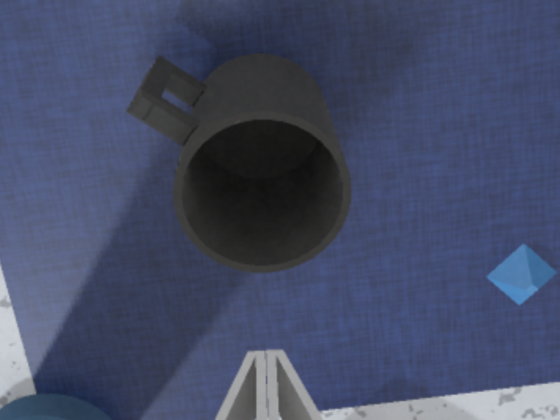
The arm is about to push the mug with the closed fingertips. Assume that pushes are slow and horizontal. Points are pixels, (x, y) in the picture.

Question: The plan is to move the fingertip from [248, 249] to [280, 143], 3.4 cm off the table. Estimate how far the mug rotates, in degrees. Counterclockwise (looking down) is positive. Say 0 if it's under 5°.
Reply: 25
